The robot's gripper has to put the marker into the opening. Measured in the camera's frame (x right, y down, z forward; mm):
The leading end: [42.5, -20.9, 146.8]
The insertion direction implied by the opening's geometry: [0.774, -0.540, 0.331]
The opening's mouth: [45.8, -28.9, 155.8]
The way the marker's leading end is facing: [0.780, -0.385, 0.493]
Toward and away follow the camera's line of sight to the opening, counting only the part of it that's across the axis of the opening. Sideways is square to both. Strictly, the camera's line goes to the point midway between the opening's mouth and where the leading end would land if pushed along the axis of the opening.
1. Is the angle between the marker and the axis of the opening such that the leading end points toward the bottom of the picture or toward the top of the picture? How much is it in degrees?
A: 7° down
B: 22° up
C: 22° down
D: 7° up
A
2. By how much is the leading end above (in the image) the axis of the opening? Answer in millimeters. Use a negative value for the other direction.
-4.9
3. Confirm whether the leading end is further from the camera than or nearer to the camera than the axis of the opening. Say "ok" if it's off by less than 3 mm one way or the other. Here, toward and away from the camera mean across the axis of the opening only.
Nearer
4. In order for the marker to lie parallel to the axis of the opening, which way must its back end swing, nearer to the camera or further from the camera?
Further
